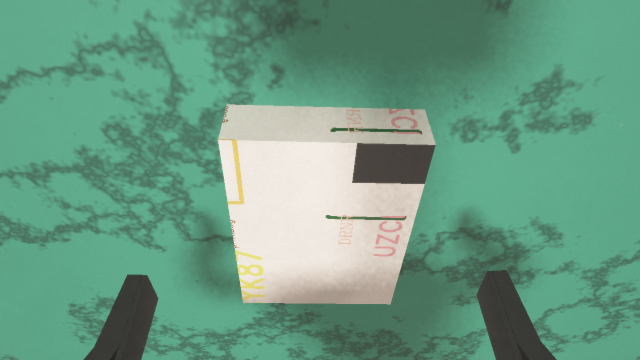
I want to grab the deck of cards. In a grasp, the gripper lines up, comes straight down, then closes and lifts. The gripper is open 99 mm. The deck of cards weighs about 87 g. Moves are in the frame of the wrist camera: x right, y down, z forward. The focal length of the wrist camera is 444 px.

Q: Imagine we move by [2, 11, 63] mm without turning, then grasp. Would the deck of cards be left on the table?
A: No.
